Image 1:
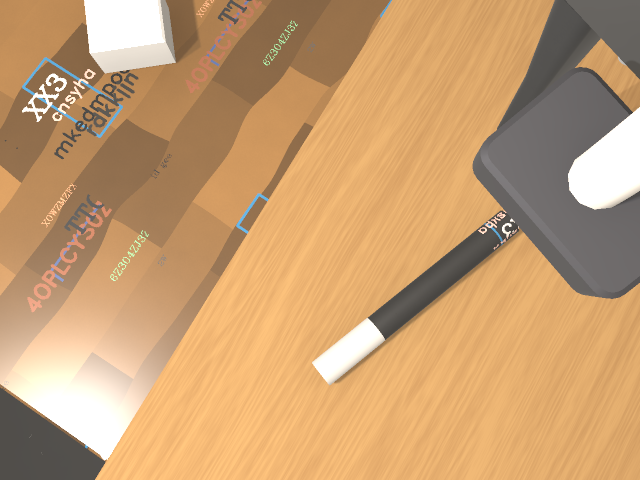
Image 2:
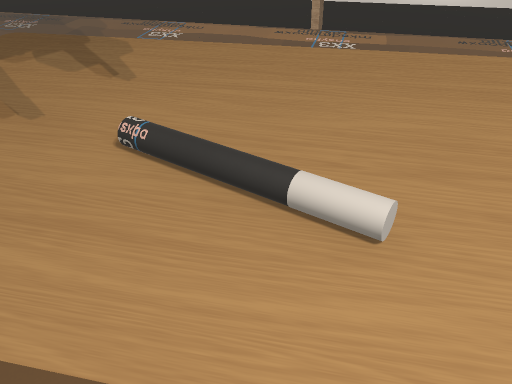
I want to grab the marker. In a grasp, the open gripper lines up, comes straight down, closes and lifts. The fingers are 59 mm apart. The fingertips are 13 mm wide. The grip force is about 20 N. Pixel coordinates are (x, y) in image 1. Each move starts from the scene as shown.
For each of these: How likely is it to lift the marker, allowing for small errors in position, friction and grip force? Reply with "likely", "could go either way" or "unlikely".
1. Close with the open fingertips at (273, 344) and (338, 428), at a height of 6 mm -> unlikely
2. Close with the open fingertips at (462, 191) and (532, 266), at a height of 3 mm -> likely
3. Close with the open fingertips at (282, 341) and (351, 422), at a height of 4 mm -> could go either way
